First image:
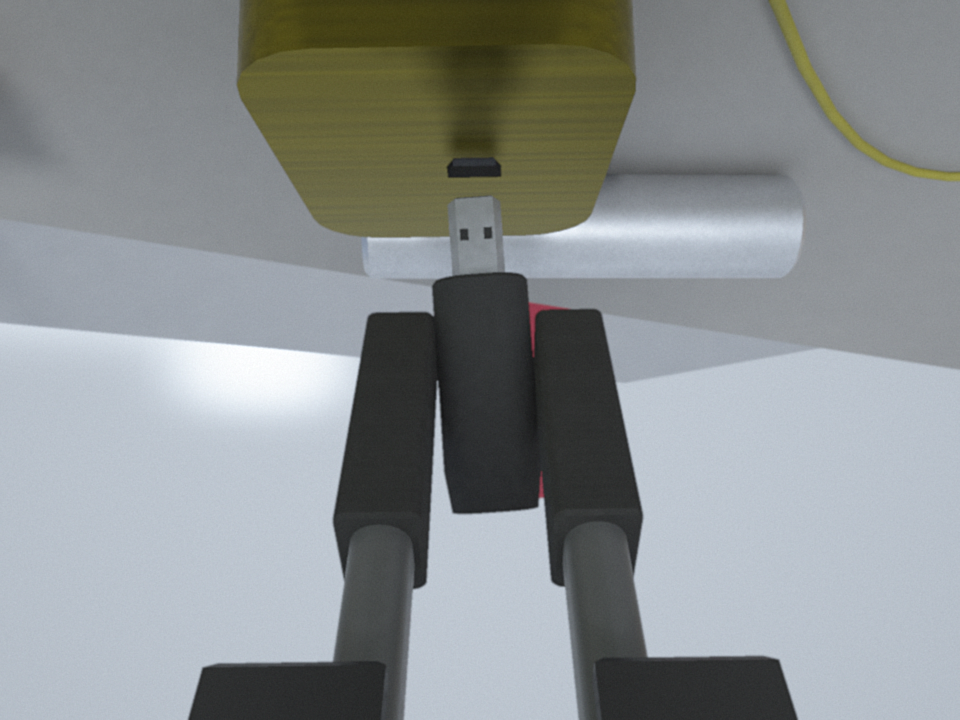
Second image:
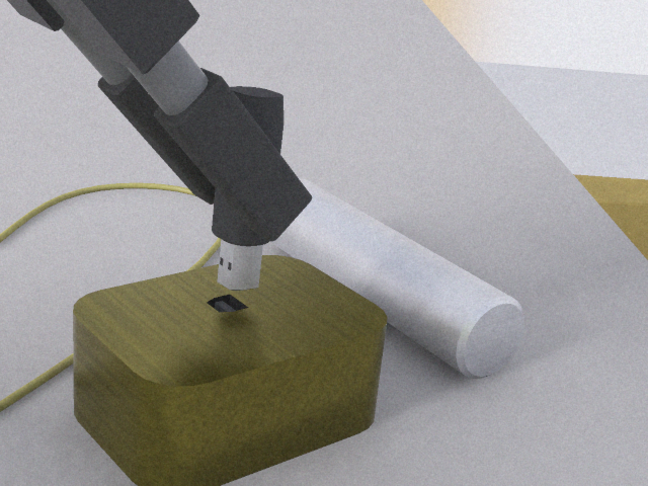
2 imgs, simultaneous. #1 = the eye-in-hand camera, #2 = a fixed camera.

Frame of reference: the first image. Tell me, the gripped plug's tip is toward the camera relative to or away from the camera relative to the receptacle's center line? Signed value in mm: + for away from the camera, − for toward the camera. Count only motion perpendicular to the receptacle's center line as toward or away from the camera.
+2.5
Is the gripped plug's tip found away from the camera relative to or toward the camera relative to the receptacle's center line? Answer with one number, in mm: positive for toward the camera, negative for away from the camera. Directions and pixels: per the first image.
-2.5
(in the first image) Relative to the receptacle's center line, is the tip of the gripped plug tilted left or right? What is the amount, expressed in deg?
left, 3°
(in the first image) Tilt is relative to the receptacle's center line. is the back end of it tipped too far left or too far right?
right
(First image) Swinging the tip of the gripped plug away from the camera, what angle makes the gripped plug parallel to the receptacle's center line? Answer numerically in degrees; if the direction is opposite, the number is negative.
+5
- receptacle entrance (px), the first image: (474, 167)
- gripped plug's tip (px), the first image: (473, 203)
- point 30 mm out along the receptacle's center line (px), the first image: (477, 364)
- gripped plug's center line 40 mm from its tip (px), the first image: (492, 466)
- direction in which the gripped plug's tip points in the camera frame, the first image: [-0.07, -0.99, 0.09]
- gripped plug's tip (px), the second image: (236, 284)
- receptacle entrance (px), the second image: (226, 303)
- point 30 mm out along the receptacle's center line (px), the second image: (232, 185)
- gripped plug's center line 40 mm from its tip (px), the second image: (252, 119)
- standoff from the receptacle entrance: 4.6 mm
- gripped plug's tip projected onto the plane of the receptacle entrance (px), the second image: (235, 302)
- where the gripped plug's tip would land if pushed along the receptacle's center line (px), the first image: (473, 174)
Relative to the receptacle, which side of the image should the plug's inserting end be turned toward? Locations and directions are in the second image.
Right
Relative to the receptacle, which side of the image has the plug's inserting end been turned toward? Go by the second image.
Left
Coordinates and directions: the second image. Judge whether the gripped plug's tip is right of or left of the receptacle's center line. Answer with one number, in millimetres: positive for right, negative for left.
+2.2
